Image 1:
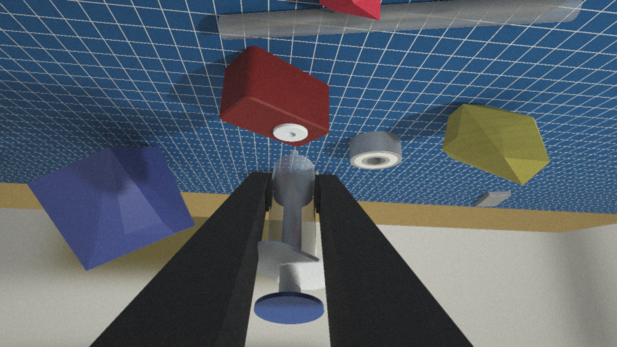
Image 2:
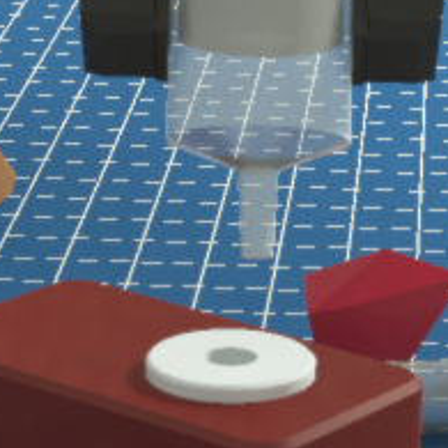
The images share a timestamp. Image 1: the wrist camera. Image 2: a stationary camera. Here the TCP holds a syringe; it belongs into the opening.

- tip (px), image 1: (294, 152)
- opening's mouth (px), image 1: (290, 134)
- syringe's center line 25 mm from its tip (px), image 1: (293, 189)
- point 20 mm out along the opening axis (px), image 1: (288, 170)
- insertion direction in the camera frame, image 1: [0.03, -0.94, 0.34]
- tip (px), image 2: (256, 256)
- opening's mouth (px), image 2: (230, 356)
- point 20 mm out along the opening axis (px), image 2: (232, 174)
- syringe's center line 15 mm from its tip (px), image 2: (259, 115)
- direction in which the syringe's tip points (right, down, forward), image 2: [-0.02, 1.00, -0.07]
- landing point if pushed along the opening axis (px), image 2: (255, 351)
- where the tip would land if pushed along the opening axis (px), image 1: (295, 133)
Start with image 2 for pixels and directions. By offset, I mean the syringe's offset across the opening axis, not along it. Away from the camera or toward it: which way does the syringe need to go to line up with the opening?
toward
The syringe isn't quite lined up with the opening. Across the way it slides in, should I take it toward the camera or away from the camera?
toward
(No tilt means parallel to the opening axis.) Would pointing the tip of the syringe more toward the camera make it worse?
Yes
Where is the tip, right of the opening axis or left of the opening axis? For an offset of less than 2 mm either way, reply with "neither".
right
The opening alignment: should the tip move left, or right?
left
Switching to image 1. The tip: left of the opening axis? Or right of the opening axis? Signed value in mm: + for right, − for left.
2.6
